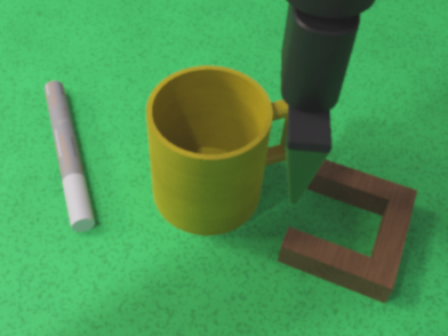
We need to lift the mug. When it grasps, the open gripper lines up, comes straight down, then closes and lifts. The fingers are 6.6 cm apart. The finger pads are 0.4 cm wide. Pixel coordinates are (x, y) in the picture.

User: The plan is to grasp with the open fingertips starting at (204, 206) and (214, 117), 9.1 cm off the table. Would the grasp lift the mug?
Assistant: No.
